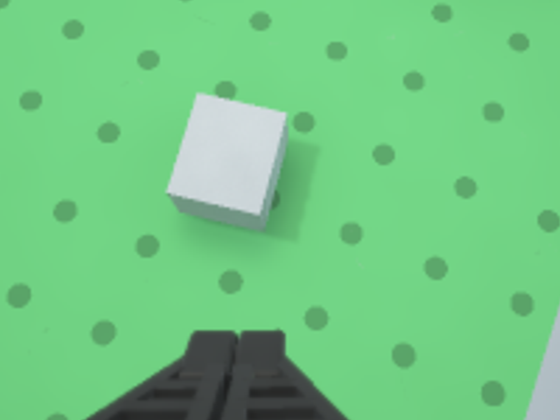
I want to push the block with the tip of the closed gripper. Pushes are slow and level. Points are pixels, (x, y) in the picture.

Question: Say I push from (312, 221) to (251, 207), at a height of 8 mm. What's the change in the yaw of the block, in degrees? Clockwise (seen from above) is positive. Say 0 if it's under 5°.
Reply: 24
